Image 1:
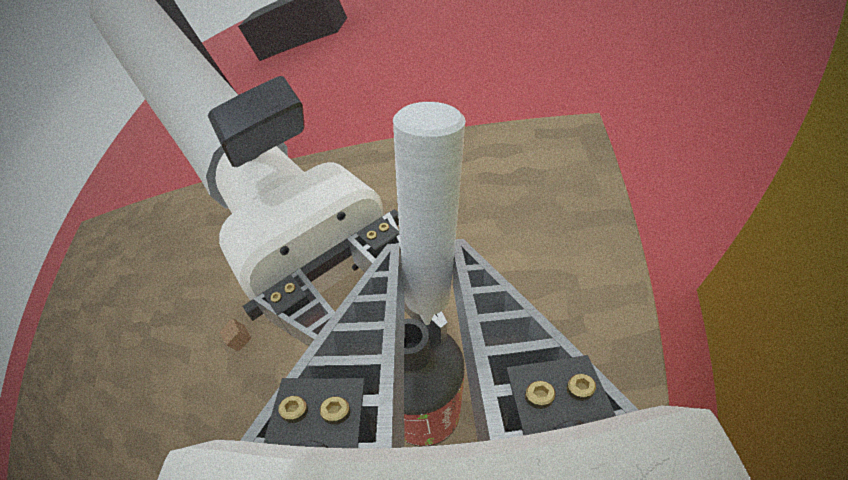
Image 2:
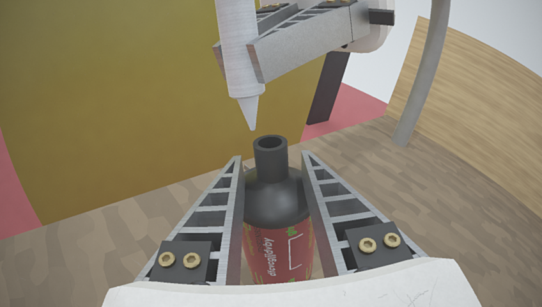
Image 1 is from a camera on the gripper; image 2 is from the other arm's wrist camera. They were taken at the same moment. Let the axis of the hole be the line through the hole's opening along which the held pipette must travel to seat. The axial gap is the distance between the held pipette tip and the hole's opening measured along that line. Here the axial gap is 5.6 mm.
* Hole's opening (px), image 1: [408, 335]
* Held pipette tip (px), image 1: [426, 322]
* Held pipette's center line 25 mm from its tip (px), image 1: [427, 283]
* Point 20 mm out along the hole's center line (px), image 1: [403, 308]
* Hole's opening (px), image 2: [270, 142]
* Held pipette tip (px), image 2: [252, 129]
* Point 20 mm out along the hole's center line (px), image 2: [266, 100]
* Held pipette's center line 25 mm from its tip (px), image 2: [244, 76]
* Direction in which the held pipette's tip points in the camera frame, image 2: [0.10, 0.88, 0.47]
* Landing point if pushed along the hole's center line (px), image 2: [254, 140]
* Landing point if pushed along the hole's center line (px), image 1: [427, 329]

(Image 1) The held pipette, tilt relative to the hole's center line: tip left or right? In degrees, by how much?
3° left

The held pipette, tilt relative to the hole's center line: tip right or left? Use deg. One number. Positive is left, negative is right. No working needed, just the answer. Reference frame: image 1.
+3

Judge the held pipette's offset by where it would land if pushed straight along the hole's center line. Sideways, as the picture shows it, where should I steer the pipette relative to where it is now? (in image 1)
Further left

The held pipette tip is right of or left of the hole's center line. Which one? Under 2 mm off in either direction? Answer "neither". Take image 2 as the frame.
Left

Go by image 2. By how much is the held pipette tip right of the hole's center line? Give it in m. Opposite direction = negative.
-0.007
